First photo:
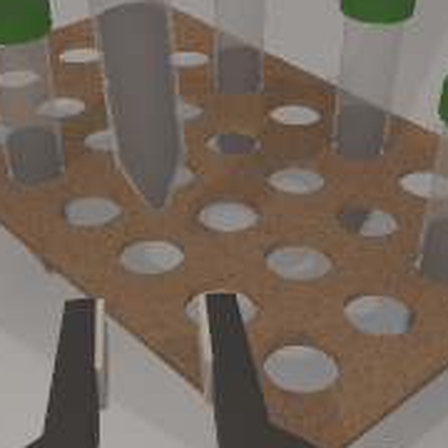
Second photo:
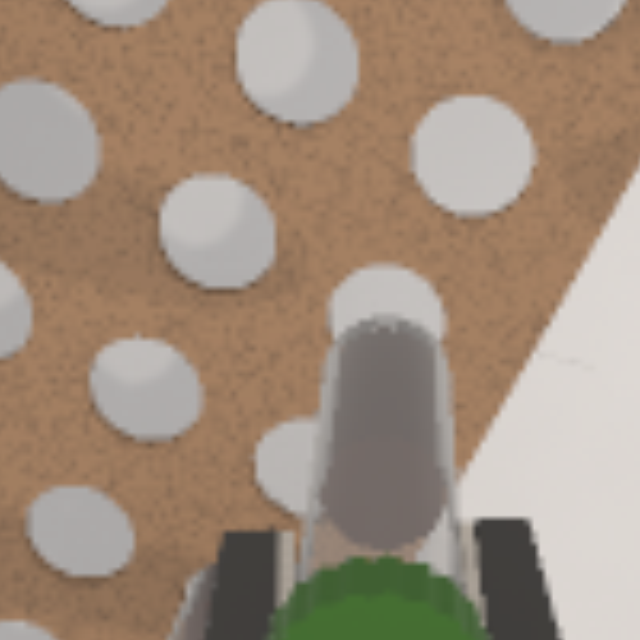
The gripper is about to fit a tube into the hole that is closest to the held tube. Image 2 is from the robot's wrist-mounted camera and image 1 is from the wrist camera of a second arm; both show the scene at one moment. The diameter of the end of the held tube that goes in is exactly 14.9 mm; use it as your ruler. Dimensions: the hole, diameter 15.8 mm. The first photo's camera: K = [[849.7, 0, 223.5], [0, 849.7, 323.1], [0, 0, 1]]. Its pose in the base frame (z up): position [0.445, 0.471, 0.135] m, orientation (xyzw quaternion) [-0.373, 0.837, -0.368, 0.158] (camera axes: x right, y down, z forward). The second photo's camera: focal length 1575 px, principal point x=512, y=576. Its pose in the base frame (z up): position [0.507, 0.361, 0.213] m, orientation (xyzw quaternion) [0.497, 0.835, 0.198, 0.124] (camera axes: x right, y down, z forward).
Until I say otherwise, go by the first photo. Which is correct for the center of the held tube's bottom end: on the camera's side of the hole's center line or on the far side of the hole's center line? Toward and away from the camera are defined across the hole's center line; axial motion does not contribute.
camera's side

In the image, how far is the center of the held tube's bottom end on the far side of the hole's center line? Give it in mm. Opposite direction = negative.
-2.6

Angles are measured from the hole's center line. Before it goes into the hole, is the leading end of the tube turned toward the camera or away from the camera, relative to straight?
away

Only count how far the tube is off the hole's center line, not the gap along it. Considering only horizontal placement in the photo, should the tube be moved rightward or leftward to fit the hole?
It should be moved leftward.

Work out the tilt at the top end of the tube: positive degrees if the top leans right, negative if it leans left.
-3.7°

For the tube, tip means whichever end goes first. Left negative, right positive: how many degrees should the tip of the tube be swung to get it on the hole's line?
-3.7°
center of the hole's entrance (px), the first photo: x=151, y=252
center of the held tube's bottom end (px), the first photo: x=157, y=208
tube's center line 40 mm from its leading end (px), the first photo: x=135, y=40
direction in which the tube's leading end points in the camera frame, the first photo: [0.05, 0.70, 0.71]
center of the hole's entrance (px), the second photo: x=386, y=323
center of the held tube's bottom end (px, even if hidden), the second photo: x=388, y=336
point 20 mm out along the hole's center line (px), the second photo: x=372, y=373
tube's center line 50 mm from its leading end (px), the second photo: x=382, y=519
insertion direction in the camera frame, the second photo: [0.01, -0.45, 0.89]
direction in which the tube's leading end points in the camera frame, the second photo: [-0.06, -0.49, 0.87]
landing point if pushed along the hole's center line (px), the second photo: x=396, y=301
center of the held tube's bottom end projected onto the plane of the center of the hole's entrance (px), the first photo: x=160, y=258

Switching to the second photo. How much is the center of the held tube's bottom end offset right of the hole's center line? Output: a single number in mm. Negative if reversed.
+0.6

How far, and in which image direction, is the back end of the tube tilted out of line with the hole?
4.3° to the right

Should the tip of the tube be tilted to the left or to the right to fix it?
The tip should be tilted to the right.
